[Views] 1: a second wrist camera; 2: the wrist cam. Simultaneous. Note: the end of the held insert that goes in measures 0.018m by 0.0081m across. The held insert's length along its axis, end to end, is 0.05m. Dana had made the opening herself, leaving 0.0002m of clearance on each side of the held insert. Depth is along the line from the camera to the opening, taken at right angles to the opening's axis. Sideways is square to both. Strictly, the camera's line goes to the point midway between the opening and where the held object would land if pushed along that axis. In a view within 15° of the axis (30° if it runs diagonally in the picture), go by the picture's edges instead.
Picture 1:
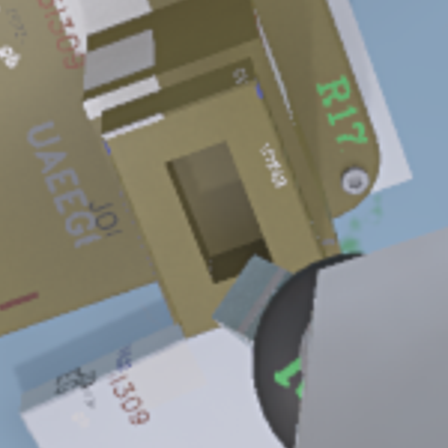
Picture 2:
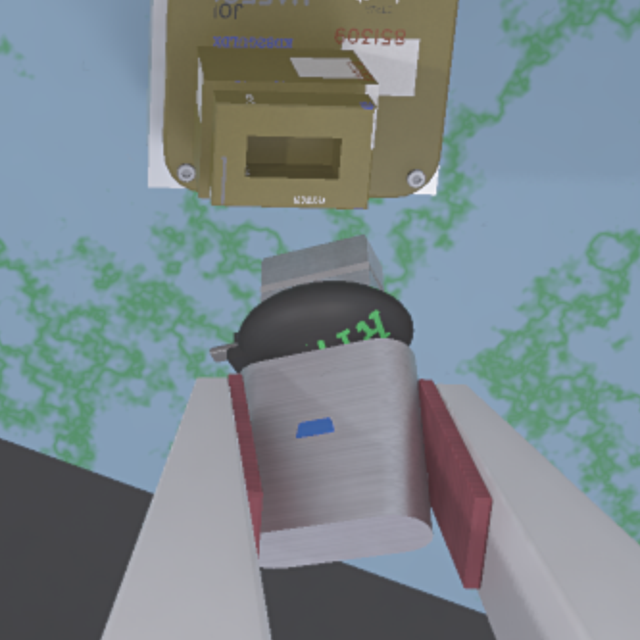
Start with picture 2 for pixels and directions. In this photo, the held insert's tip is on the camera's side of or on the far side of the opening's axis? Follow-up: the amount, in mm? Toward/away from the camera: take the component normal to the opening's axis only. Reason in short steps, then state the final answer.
Picture 2: leading end at [321, 260], opening at [293, 157]
Picture 1: leading end at [282, 327], opening at [219, 213]
Let g be the gap along the axis, d the offset away from picture 2's camera, and s the offset to the right in picture 2
s ≈ -1.7 mm
In picture 2 it looks 17.5 mm out along the axis: 0.33 g + 0.94 d + 0.01 s = 17.5
In picture 1 it looks 13.1 mm out along the axis: 0.38 g - 0.55 d - 0.74 s = 13.1
Solving: g = 38.5 mm, d = 5.1 mm
So: Far side, 5.1 mm
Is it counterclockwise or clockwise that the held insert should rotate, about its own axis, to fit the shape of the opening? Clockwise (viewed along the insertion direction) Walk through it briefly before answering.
Across its leading end, its midline runs from [272, 271] to [371, 248]
Matched to the opening, that would run from [269, 257] to [373, 263]
So it's rolled about 27° counterclockwise
So: Clockwise
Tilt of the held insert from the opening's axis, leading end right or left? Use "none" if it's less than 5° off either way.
Right
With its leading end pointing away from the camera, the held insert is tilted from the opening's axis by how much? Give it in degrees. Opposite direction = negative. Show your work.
Leading end at [321, 260]
30 mm back along its center line: [327, 418]
If it were straight, that would be at [351, 343]
The difference has a component of 75.9 px away from the camera
At about 6.14 px/mm, that's 75.9 / 6.14 = 12.4 mm
Its rear end leans asin(12.4 / 30) = 24° that way, so its leading end points towards the camera
So: -24
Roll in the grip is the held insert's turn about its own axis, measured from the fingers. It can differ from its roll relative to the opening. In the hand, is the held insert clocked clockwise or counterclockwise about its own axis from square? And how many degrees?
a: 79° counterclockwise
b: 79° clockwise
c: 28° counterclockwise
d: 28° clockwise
c
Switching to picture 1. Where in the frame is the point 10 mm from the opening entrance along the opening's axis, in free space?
[223, 244]
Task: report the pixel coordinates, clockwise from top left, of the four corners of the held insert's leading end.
[252, 256], [350, 337], [311, 394], [211, 316]
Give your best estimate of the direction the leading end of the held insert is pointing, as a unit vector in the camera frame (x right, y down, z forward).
[-0.47, -0.16, 0.87]
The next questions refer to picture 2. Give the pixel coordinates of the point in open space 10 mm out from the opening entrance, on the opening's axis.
[299, 174]
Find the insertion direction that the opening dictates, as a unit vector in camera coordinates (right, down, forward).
[0.02, -0.33, 0.94]
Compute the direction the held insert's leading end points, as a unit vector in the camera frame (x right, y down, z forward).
[0.09, -0.74, 0.67]
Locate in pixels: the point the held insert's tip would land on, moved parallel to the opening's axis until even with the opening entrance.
[293, 184]
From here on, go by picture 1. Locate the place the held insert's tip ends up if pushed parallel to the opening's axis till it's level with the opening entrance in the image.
[257, 196]
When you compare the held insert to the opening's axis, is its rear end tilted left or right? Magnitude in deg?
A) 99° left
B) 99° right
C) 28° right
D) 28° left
C
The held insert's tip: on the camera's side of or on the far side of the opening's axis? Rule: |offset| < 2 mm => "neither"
neither
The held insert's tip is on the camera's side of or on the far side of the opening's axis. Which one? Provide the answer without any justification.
Camera's side
